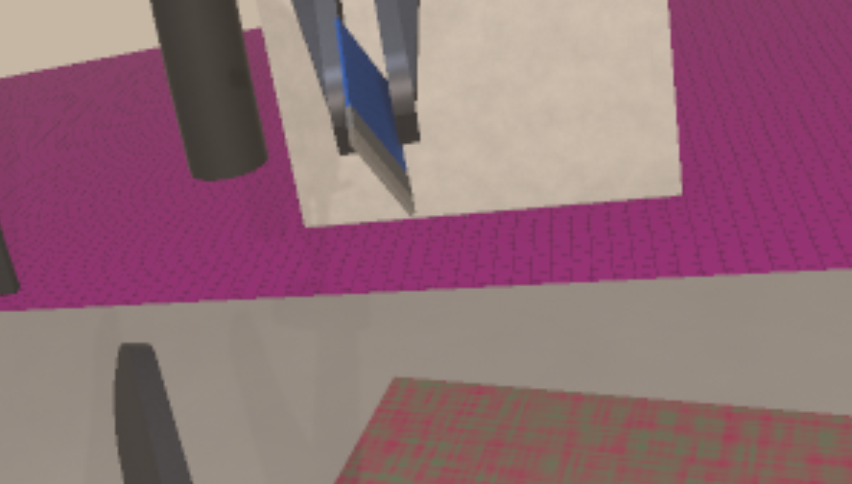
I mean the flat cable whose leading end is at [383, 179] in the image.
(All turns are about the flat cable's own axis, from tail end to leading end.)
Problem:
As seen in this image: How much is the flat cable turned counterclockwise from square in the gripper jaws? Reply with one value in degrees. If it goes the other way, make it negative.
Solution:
20

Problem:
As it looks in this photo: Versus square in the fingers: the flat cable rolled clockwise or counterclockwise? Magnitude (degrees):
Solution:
Counterclockwise, 20°

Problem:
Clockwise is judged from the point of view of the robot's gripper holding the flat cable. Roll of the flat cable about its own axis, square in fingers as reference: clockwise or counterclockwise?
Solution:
Clockwise

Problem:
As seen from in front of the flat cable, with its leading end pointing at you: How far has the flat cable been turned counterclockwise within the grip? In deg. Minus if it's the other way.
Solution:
20
